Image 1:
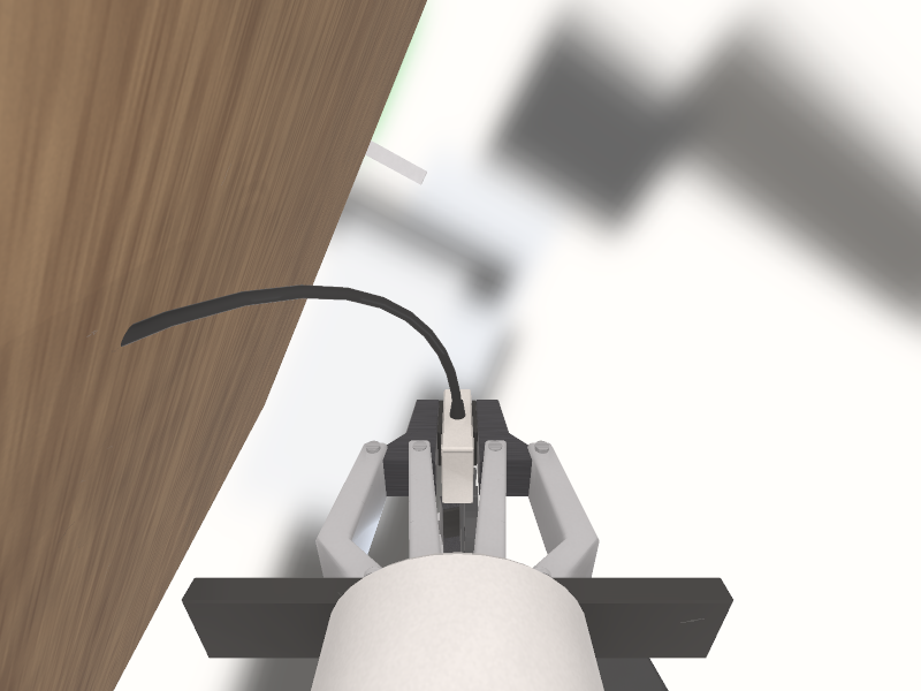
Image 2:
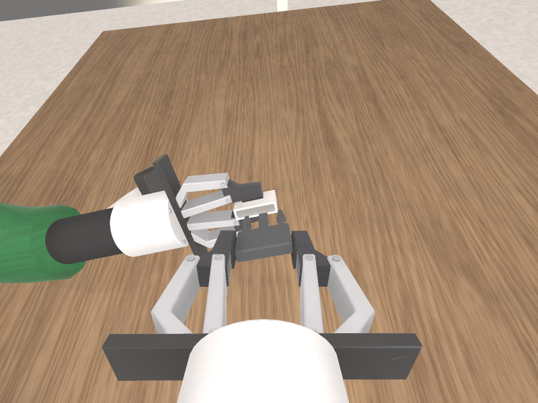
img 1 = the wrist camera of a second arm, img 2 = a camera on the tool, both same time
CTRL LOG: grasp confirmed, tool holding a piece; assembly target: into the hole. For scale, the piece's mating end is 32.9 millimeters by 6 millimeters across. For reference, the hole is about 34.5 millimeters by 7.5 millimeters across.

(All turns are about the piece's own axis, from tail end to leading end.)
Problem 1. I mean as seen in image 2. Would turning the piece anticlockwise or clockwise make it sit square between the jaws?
Clockwise

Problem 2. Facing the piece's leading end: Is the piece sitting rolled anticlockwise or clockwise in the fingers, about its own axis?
Clockwise
